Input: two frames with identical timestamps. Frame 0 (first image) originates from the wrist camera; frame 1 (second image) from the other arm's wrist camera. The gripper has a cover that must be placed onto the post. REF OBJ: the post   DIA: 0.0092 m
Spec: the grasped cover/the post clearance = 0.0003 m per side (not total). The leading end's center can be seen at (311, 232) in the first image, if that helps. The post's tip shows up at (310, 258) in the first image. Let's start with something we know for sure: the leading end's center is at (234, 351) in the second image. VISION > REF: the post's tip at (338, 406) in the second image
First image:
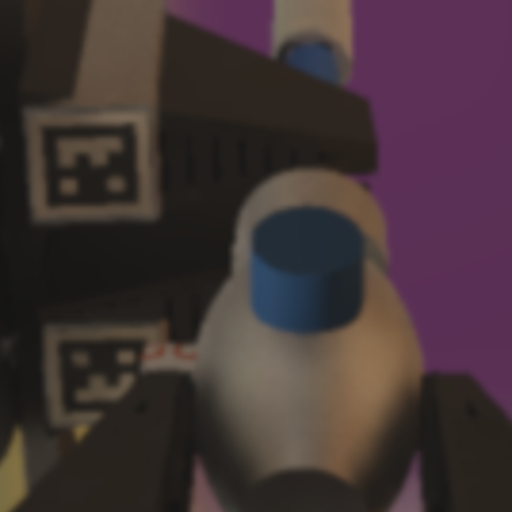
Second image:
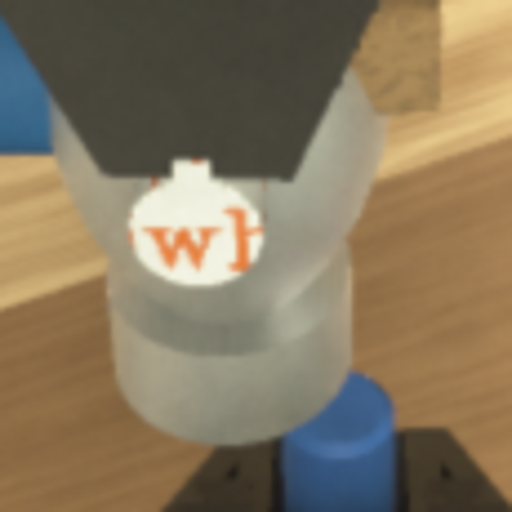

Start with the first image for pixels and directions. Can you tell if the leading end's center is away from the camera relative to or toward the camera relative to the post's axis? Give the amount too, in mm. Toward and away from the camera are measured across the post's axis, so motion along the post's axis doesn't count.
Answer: Toward, 8.3 mm
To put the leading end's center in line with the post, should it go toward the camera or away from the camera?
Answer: Away
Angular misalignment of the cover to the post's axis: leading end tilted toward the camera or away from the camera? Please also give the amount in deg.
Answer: 0 degrees
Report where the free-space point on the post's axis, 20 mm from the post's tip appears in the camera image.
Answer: (309, 365)
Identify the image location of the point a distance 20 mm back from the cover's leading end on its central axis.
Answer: (308, 340)
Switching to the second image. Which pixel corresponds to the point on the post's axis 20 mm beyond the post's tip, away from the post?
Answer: (336, 210)
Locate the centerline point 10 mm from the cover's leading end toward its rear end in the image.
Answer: (228, 254)
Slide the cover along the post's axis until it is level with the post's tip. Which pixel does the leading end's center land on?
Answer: (236, 403)
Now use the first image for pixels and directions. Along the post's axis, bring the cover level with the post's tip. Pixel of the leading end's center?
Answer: (311, 205)
